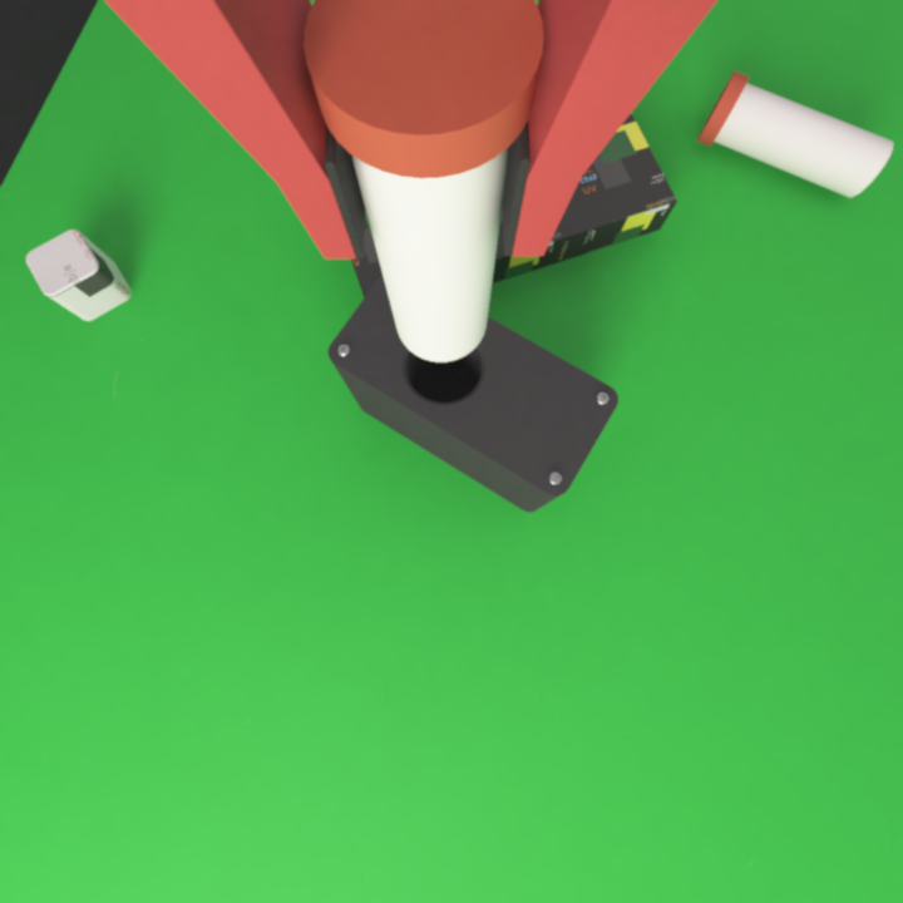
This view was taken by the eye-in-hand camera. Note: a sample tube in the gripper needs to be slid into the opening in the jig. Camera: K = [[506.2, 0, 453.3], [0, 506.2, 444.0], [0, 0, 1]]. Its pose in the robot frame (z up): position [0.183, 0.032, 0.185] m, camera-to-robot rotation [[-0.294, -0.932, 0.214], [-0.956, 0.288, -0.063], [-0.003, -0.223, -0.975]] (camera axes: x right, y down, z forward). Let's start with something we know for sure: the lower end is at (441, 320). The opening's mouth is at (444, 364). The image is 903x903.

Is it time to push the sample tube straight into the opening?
Yes. It's lined up and straight, so push it straight in.

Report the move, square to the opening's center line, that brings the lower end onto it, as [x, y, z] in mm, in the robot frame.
[0.0, 0.0, 0.0]

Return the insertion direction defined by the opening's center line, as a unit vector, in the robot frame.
[0.00, 0.00, -1.00]

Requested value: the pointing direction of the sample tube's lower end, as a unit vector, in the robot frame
[0.00, 0.00, -1.00]

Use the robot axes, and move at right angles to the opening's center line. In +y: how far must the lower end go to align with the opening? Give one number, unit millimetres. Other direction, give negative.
0.0

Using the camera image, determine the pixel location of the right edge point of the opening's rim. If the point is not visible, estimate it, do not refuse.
(482, 362)

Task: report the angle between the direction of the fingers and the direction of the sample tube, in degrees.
1.2

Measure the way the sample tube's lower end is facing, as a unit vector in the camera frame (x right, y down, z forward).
[0.00, 0.22, 0.98]

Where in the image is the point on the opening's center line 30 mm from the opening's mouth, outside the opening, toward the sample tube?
(441, 324)

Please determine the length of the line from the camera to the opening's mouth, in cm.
17.5 cm

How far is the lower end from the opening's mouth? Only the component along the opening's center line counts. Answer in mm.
32.6 mm

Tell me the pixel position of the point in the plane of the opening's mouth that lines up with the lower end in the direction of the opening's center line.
(444, 364)

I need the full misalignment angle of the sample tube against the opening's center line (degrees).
0.3
